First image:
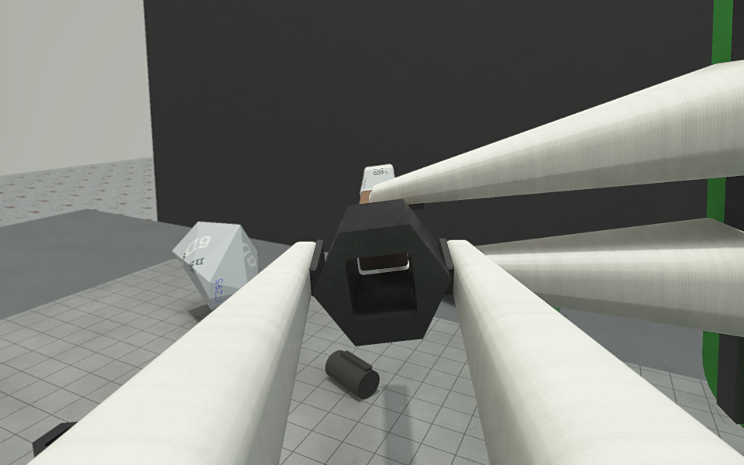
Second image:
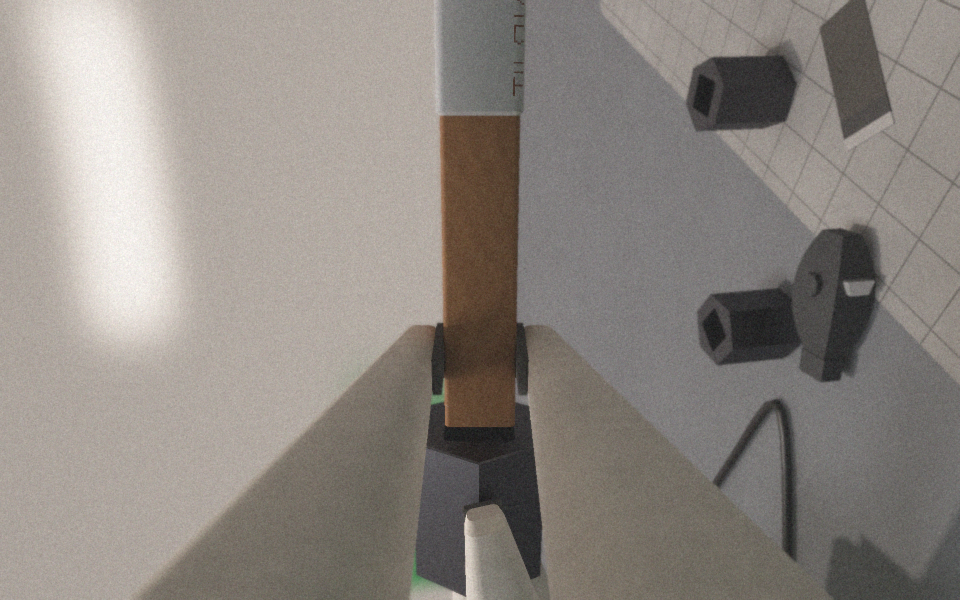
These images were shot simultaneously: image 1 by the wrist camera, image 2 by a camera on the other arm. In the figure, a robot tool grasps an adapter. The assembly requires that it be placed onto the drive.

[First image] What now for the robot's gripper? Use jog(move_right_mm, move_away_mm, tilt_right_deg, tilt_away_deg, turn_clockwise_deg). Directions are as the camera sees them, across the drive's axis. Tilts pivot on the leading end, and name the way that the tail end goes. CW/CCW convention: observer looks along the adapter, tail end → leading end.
jog(0.0, 0.1, 0, 0, 0)
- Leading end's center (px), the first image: (381, 248)
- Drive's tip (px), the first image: (381, 245)
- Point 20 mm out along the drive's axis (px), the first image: (381, 269)
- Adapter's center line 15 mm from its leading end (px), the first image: (381, 265)
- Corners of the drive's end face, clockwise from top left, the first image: (354, 225), (402, 219), (408, 265), (360, 271)
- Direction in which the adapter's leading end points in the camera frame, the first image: [0.02, -0.24, 0.97]
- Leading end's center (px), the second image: (479, 423)
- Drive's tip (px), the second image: (480, 410)
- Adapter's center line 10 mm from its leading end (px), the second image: (478, 469)
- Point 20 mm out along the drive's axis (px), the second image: (480, 501)
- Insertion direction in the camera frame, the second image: [0.00, -0.95, -0.30]
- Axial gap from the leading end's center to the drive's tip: 2.8 mm
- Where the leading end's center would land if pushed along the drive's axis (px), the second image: (479, 410)
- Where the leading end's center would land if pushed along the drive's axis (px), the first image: (381, 245)
